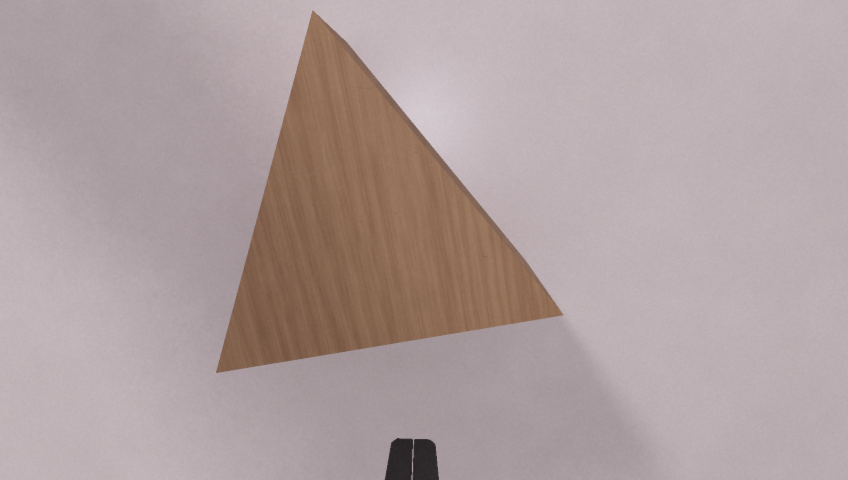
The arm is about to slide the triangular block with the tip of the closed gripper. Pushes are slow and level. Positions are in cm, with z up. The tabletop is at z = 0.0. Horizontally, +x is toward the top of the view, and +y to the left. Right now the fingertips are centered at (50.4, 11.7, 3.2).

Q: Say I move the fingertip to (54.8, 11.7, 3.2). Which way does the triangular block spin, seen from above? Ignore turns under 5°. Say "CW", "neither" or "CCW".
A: CCW

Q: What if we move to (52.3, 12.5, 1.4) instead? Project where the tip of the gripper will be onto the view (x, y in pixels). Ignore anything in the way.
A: (385, 338)

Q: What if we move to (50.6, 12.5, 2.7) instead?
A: (380, 427)
